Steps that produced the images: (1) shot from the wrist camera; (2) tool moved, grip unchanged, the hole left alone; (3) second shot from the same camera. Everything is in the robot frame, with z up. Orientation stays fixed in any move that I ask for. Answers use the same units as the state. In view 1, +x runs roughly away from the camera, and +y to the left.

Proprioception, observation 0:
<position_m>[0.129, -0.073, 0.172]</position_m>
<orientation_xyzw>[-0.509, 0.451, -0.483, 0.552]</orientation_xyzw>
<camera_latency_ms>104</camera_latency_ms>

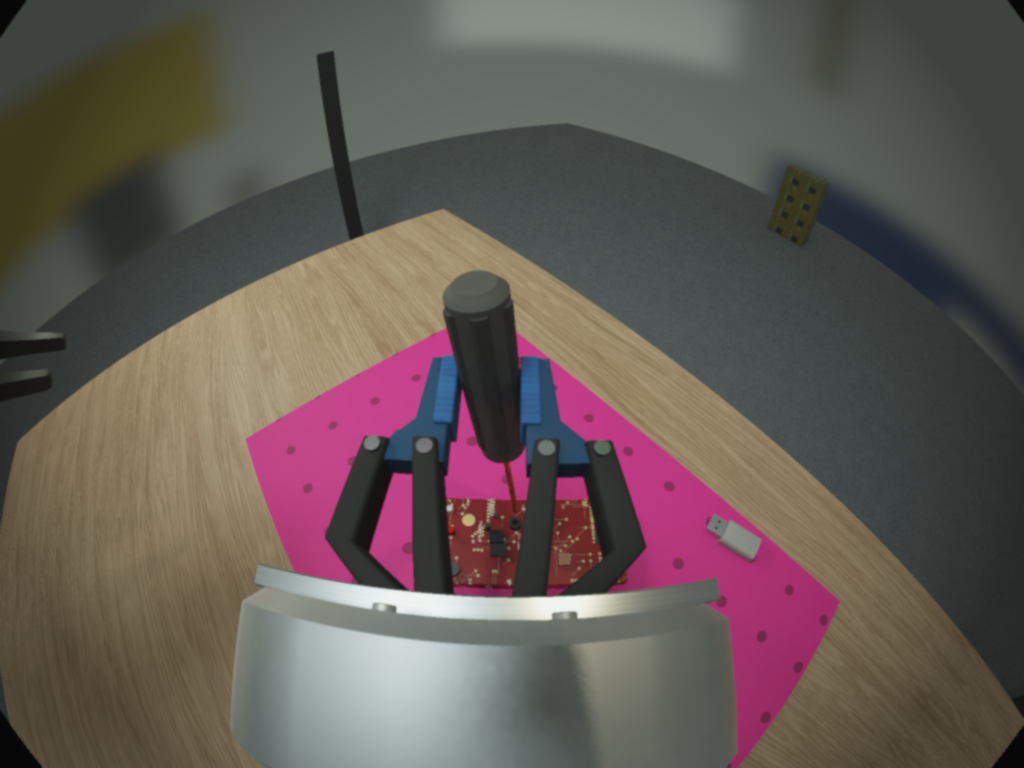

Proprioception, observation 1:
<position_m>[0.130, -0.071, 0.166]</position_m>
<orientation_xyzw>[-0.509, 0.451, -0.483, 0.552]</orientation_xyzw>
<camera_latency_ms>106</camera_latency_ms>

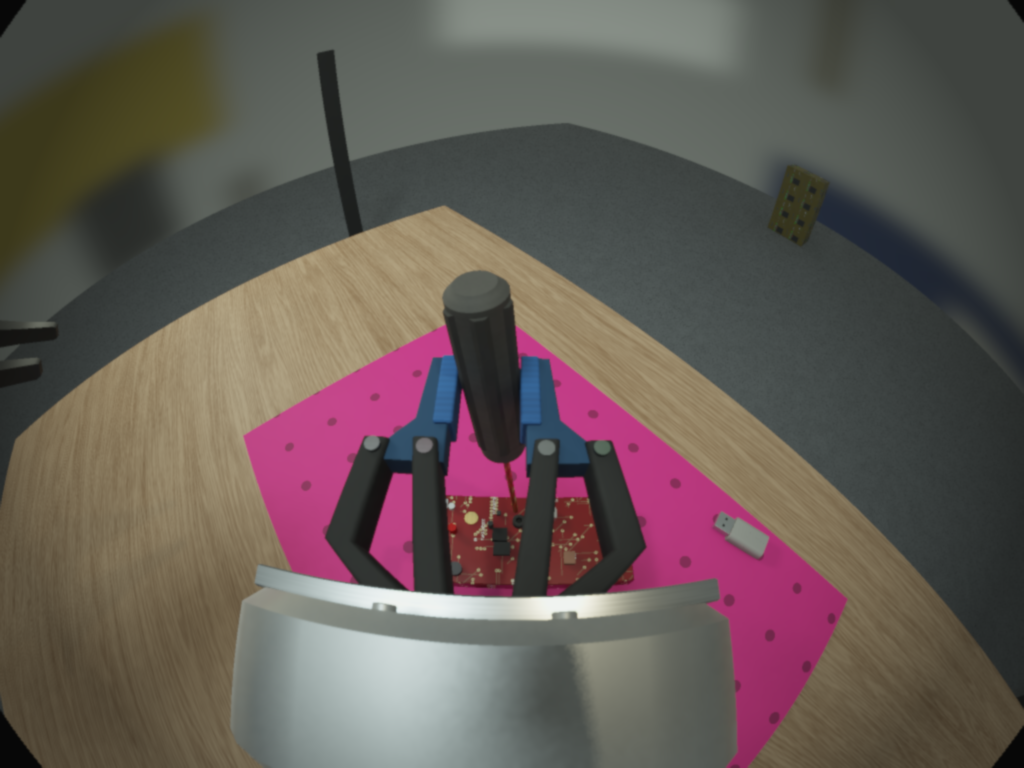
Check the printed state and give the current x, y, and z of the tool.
[0.130, -0.071, 0.166]
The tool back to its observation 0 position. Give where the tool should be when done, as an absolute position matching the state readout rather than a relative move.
[0.129, -0.073, 0.172]
